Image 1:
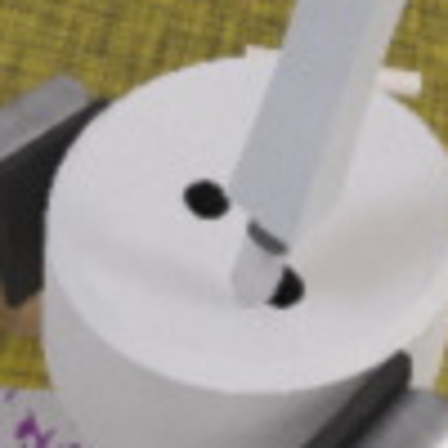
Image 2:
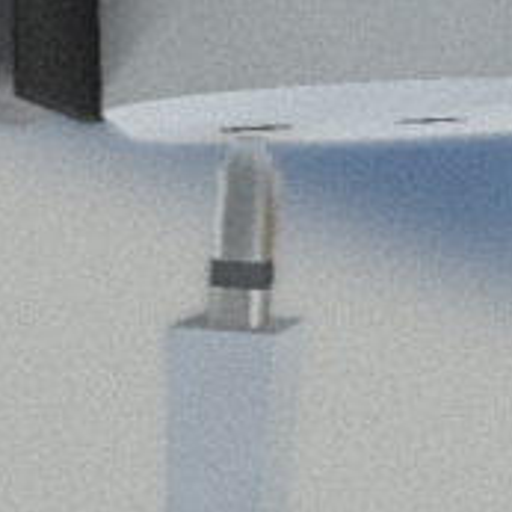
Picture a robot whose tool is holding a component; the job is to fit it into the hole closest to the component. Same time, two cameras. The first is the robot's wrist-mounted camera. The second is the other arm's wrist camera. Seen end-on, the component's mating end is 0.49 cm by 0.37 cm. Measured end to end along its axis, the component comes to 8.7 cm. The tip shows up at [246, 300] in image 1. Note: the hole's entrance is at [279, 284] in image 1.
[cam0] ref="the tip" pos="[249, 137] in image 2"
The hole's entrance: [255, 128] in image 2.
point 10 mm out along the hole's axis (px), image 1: [289, 211]
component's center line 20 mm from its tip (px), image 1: [299, 150]
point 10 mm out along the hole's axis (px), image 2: [260, 257]
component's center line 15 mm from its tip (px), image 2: [238, 336]
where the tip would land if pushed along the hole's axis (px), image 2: [248, 125]
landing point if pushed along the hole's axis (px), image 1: [246, 306]
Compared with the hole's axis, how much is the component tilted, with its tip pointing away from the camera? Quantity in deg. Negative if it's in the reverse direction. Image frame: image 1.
0
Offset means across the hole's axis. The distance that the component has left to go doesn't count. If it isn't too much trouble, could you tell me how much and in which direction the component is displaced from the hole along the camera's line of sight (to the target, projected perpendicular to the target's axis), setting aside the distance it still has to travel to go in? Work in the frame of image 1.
3 mm toward the camera
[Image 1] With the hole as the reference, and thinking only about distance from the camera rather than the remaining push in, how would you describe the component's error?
Closer to the camera than the target
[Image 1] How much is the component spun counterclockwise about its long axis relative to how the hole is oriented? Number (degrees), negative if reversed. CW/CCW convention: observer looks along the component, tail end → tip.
16
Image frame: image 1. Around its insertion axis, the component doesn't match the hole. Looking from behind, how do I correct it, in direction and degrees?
Clockwise by 16°
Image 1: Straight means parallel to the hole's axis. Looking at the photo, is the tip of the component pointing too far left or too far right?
It's pointing too far left.
